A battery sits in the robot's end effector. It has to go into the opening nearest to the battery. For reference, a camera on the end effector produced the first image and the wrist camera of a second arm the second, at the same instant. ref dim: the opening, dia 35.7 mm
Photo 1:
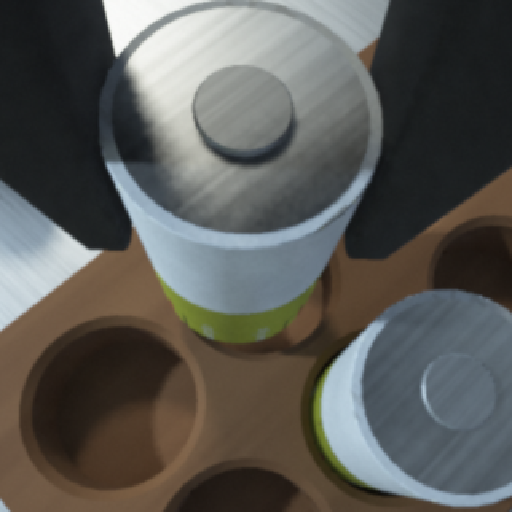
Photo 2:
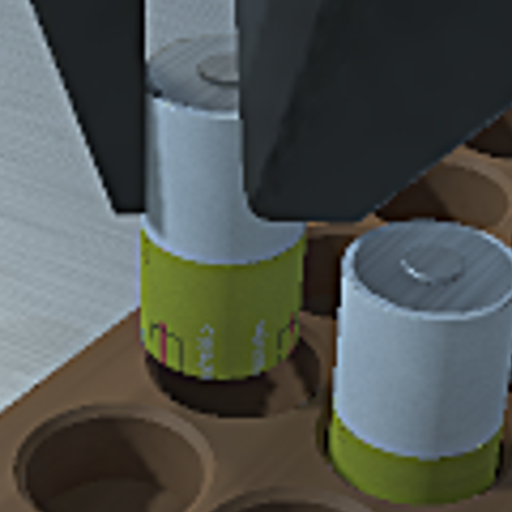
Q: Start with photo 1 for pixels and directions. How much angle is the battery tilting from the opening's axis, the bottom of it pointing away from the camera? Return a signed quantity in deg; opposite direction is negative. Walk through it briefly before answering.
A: If it were straight, the battery would be seen about 19° from end-on
It's seen about 17° from end-on
Its rear end leans 19 - 17 = 2° closer to the camera, so its bottom points farther from the camera
Final answer: +2
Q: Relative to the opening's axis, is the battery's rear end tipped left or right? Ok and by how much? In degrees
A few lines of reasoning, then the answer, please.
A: Bottom at (238, 269)
50 mm back along its center line: (242, 159)
If it were straight, that would be at (238, 150)
The difference has a component of 4.5 px right
At about 7.48 px/mm, that's 4.5 / 7.48 = 0.6 mm
Its rear end leans asin(0.6 / 50) = 1° that way, so its bottom points left
Final answer: right, 1 degree
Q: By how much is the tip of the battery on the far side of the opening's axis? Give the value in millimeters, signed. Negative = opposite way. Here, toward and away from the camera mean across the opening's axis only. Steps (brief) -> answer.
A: Photo 1: bottom at (238, 269), opening at (258, 278)
Photo 2: bottom at (218, 330), opening at (238, 359)
Let g be the gap along the axis, d the offset away from photo 1's camera, and s the offset to the right in photo 1
s ≈ -4.6 mm
In photo 1 it looks 1.4 mm out along the axis: 0.31 g + 0.95 d + 0.05 s = 1.4
In photo 2 it looks 6.1 mm out along the axis: 0.79 g + 0.6 d + 0.11 s = 6.1
Solving: g = 9.4 mm, d = -1.3 mm
Final answer: -1.3
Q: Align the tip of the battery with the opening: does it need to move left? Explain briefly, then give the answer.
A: Bottom at (238, 269), opening at (258, 278)
Gap along the axis ≈ 9.3 mm
Pushed straight in, it lands at (238, 282)
Its miss has a component of 19.6 px left
Scale that way ≈ 4.25 px/mm
Offset = 19.6 / 4.25 = 4.6 mm
Final answer: no
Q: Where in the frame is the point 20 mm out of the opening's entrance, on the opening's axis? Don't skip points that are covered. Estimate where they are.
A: (261, 247)
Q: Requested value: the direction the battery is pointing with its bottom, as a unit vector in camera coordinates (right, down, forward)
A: [-0.08, 0.27, 0.96]
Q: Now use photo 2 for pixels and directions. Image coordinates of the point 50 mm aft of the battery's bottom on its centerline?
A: (226, 123)
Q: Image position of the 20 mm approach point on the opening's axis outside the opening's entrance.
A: (240, 283)
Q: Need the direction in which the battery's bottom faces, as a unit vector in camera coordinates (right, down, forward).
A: [0.01, 0.80, 0.59]
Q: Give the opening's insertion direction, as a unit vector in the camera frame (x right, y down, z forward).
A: [0.02, 0.82, 0.57]
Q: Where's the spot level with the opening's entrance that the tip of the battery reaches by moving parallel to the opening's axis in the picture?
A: (218, 365)
